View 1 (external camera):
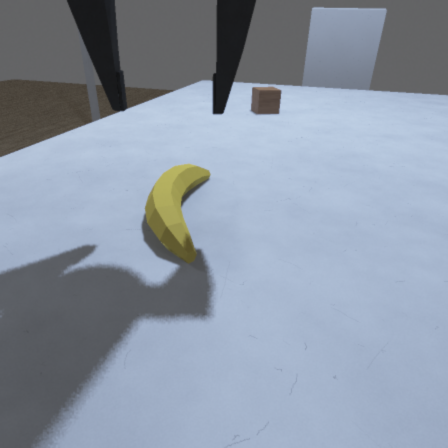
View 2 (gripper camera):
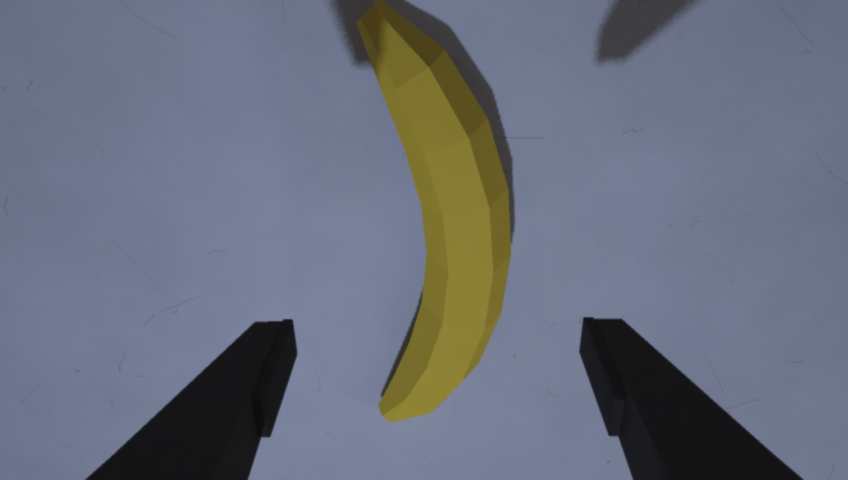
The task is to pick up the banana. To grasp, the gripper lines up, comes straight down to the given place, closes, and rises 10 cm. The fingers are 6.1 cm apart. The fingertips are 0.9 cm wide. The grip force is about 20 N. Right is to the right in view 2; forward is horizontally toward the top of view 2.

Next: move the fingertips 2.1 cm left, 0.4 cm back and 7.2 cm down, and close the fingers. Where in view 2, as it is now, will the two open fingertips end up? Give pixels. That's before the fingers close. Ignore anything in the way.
[277, 216] and [465, 214]

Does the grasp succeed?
No

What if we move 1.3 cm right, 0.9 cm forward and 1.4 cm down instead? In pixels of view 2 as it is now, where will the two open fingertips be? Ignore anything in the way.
[358, 267] and [627, 264]

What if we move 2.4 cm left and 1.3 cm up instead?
[159, 373] and [469, 371]
